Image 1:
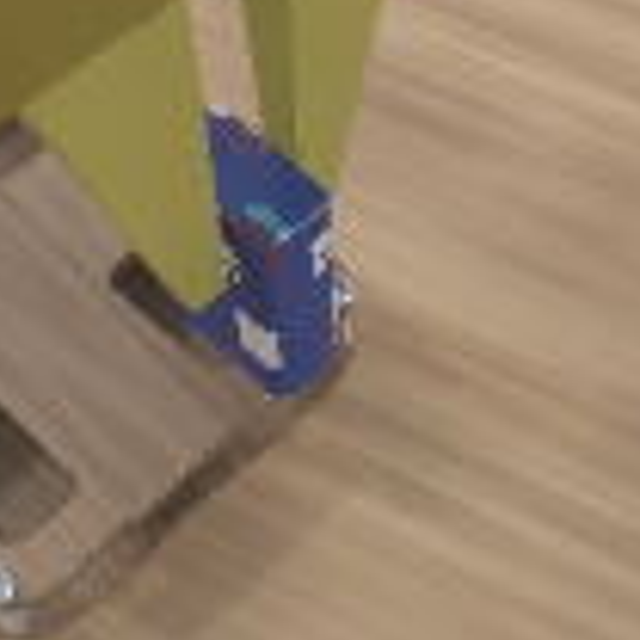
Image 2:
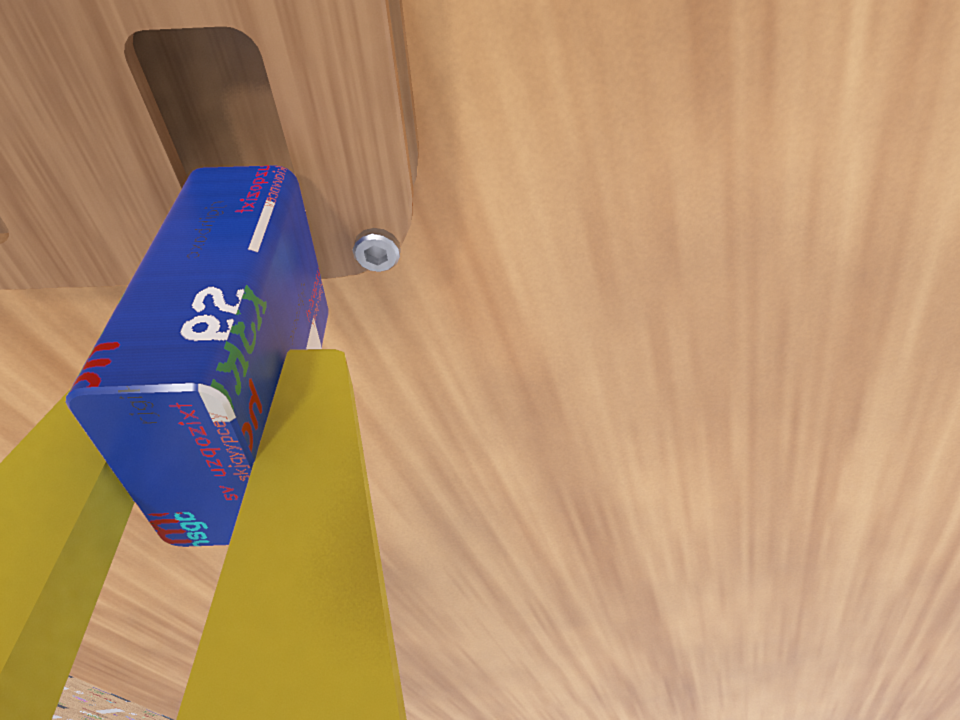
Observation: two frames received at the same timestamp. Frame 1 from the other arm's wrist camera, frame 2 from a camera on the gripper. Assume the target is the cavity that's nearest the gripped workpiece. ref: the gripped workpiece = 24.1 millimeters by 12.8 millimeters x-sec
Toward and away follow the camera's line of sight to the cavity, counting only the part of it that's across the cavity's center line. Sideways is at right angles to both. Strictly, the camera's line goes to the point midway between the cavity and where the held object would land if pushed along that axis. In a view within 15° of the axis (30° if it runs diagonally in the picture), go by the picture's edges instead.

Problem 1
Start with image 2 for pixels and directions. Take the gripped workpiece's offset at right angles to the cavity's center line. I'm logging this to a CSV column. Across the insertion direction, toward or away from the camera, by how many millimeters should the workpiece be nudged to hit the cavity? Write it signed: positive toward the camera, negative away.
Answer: 9.9

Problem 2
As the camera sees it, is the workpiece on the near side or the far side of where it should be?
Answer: the far side

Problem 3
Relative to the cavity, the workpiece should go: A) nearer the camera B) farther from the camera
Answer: A

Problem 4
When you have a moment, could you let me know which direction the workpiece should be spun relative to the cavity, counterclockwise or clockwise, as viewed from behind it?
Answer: Counterclockwise

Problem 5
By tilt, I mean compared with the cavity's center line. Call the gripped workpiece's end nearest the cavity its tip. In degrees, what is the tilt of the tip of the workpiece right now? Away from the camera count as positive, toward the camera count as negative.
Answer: +3°

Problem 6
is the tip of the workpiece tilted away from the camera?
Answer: yes

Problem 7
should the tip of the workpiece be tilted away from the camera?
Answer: no

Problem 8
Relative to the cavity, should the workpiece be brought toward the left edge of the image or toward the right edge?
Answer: It should be brought toward the left edge.

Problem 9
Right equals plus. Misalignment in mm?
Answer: 8.9 mm

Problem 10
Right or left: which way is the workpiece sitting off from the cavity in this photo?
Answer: right
